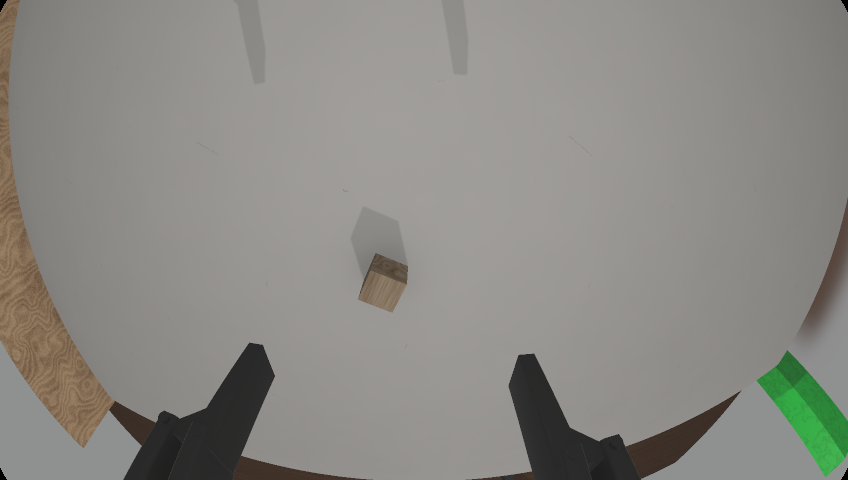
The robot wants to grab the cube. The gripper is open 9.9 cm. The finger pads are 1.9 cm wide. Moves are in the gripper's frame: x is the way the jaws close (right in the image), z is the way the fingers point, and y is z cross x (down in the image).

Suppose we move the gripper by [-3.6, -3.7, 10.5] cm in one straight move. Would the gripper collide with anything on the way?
Yes

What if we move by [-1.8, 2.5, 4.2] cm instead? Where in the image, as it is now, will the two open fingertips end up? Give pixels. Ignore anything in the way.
[279, 336] and [453, 346]

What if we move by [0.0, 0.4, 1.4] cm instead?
[283, 346] and [503, 354]

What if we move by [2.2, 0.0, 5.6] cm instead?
[345, 291] and [524, 293]

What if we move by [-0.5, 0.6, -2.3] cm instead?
[243, 409] and [510, 427]
